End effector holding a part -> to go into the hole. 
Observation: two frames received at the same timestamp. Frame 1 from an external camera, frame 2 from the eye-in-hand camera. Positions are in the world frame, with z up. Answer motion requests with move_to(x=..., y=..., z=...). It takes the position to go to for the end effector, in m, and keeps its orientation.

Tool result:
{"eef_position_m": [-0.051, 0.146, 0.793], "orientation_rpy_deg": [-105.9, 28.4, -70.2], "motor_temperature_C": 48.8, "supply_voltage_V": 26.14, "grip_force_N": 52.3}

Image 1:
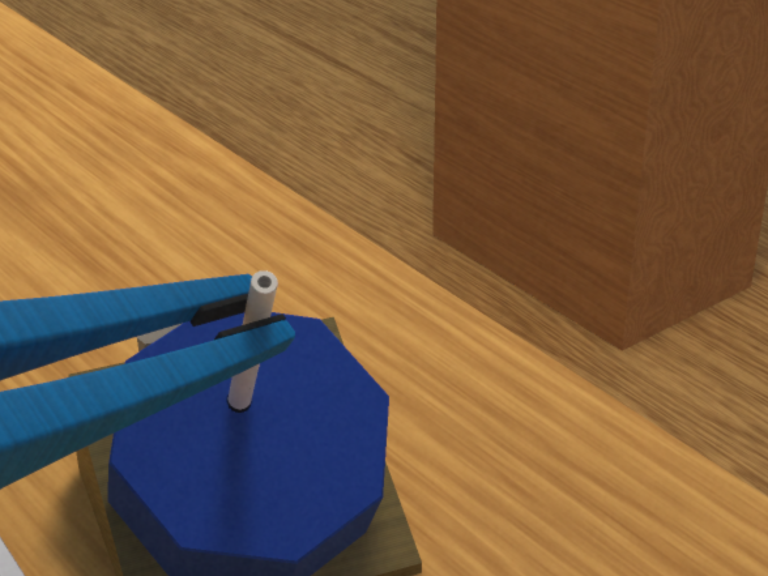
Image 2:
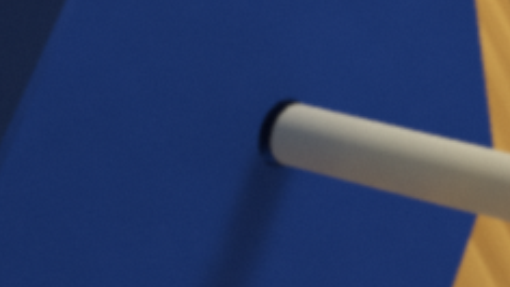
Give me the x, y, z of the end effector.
[-0.051, 0.146, 0.793]

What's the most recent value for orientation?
[-105.9, 28.4, -70.2]
